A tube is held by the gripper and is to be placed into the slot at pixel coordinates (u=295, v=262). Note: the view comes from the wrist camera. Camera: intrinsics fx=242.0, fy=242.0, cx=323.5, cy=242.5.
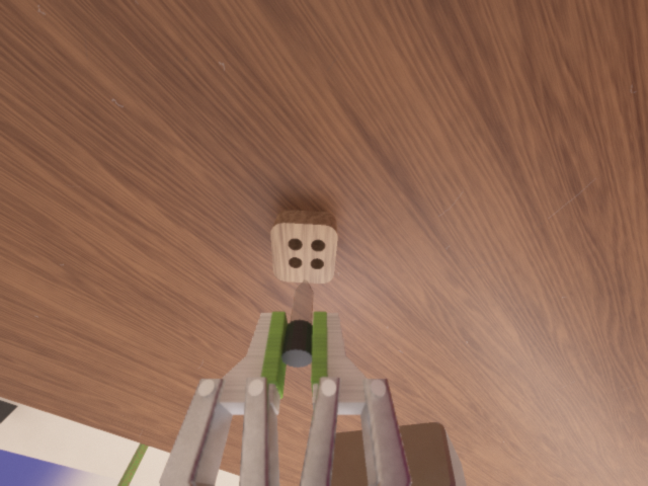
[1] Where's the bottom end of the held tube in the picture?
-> [305, 281]
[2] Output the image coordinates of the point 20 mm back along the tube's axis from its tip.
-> [301, 313]
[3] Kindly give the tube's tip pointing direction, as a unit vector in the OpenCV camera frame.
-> [0.01, -0.55, 0.83]
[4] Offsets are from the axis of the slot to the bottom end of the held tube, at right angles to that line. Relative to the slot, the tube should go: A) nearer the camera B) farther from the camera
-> B
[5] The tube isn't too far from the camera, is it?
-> No, it isn't.
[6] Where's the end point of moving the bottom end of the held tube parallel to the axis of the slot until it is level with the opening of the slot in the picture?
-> [310, 239]
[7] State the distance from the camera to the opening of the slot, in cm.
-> 16.5 cm
